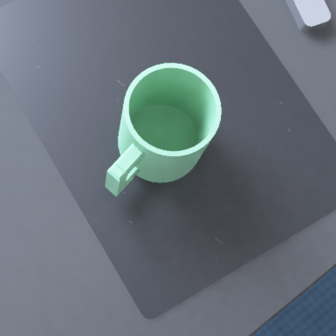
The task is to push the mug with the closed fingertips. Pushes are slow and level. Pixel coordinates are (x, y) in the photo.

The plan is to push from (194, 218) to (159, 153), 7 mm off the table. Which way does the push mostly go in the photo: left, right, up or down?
up

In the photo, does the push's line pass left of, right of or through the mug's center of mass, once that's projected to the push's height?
Through it

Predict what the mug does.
It slides along with almost no turn.
